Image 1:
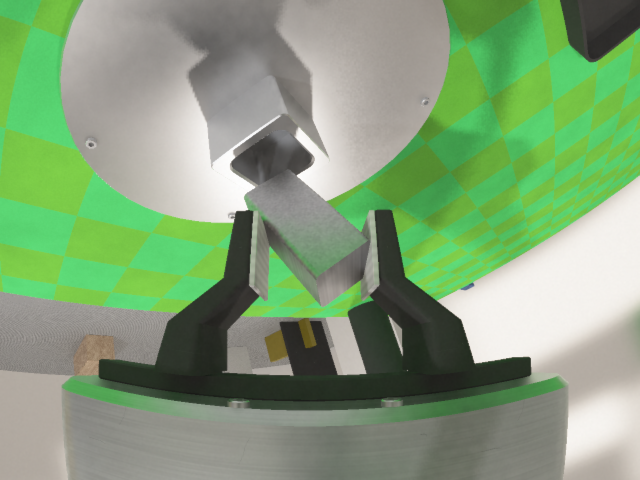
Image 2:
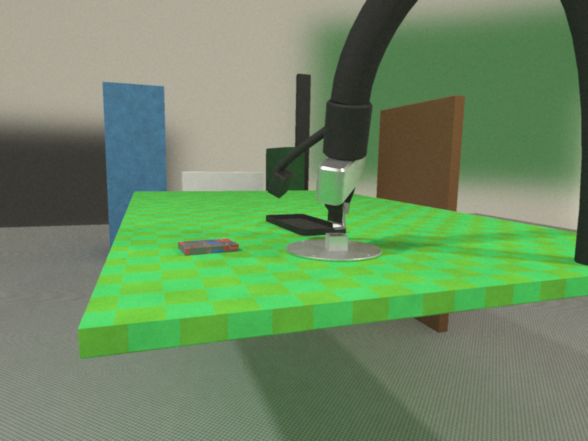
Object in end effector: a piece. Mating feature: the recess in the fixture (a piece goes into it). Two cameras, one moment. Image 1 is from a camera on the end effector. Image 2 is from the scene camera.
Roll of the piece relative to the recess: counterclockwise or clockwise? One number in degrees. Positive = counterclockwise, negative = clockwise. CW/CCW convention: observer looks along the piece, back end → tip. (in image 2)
-29
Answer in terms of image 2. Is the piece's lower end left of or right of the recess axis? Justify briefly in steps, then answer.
Tip at [339, 228], recess at [336, 234]
Gap along the axis ≈ 11.6 mm
Pushed straight in, it lands at [339, 235]
Its miss has a component of 2.4 px right
Scale that way ≈ 0.64 px/mm
Offset = 2.4 / 0.64 = 3.8 mm
=> right
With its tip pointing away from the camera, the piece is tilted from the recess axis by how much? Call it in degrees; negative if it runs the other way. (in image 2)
-23
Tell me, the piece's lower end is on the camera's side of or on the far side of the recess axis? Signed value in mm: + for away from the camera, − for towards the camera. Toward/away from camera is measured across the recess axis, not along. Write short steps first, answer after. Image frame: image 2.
Image 2: tip at [339, 228], recess at [336, 234]
Image 1: tip at [272, 200], recess at [273, 163]
Let g be the gap along the axis, d the offset away from image 2's camera, and s the offset to the right in image 2
s ≈ 3.8 mm
In image 2 it looks 10.6 mm out along the axis: 0.98 g + 0.17 d = 10.6
In image 1 it looks -3.6 mm across the axis (right is positive): 0.98 d + 0.21 s = -3.6
Solving: g = 11.6 mm, d = -4.5 mm
=> -4.5
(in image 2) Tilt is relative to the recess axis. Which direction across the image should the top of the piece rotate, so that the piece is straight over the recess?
Right
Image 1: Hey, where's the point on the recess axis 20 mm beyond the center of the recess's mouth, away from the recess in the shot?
[286, 210]
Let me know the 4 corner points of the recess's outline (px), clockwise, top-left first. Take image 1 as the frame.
[226, 166], [281, 127], [316, 161], [266, 192]
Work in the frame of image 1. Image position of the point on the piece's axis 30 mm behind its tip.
[328, 258]
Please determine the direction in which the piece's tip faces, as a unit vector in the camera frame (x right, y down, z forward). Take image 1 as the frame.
[-0.60, -0.61, 0.53]
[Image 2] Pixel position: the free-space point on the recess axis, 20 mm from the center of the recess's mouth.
[337, 222]
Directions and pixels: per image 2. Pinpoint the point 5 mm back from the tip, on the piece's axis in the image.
[339, 225]
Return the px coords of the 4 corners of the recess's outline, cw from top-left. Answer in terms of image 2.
[328, 233], [342, 233], [345, 236], [331, 236]
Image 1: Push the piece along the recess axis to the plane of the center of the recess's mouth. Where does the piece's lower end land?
[265, 174]
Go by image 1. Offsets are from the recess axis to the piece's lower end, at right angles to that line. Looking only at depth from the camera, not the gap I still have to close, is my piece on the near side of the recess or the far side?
It's on the far side.
